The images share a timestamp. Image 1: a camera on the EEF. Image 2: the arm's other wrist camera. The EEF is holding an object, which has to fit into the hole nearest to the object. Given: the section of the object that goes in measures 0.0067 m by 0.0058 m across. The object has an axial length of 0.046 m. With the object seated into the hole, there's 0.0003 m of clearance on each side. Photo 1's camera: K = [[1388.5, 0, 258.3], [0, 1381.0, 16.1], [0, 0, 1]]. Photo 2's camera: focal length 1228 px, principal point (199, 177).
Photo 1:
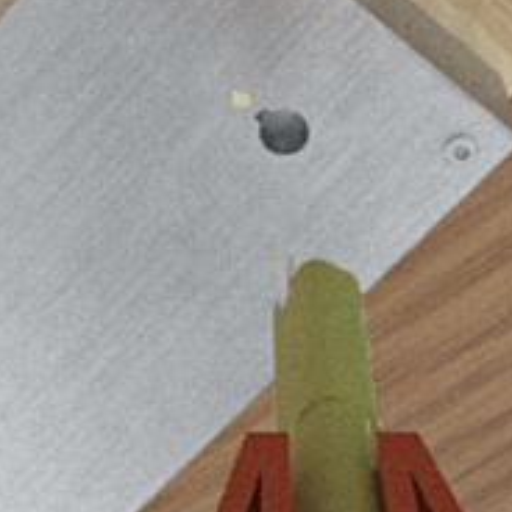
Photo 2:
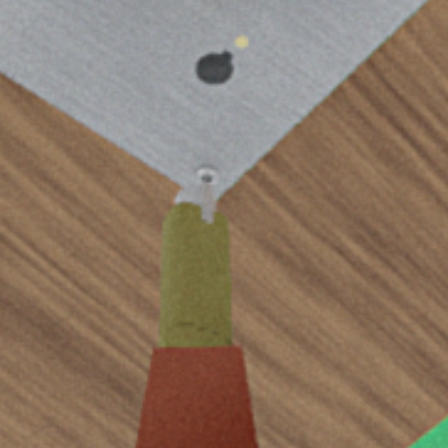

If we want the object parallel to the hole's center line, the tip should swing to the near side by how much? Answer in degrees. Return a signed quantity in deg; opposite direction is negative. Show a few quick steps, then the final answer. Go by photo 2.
If it were straight, the object would be seen about 39° from end-on
It's seen about 41° from end-on
Its tail end leans 41 - 39 = 2° to the far side, so its tip points to the near side
Answer: -2
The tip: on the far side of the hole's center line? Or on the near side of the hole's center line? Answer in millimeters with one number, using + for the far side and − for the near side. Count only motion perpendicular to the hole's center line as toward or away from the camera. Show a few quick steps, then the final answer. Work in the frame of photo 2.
Photo 2: tip at (195, 198), hole at (214, 69)
Photo 1: tip at (314, 273), hole at (284, 132)
Let g be the gap along the axis, d the offset away from photo 2's camera, and s the offset to the right in photo 2
s ≈ -2.7 mm
In photo 2 it looks 18.7 mm out along the axis: 0.55 g + 0.84 d + 0.01 s = 18.7
In photo 1 it looks 3.8 mm across the axis (right is positive): 1.0 d - 0.01 s = 3.8
Solving: g = 28.3 mm, d = 3.8 mm
Answer: 3.8
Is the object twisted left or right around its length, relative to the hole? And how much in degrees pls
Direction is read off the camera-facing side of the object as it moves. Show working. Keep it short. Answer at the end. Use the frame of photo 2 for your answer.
Across its tip, its midline runs from (178, 192) to (213, 205)
Matched to the hole, that would run from (180, 189) to (211, 207)
So it's rolled about 12° left
Answer: Left, 12°
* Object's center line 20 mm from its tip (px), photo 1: (322, 386)
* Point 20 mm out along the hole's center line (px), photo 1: (280, 209)
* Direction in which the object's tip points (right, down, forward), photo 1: [0.00, -0.33, 0.94]
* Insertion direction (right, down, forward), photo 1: [0.04, -0.34, 0.94]
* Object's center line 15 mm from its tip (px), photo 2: (195, 271)
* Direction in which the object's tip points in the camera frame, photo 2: [0.00, -0.65, 0.76]
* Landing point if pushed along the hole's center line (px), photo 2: (197, 88)
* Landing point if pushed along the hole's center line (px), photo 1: (314, 153)
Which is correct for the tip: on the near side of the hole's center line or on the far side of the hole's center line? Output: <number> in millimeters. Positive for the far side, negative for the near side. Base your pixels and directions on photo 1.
2.8
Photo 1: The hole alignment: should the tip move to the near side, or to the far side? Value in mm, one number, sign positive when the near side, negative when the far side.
2.8
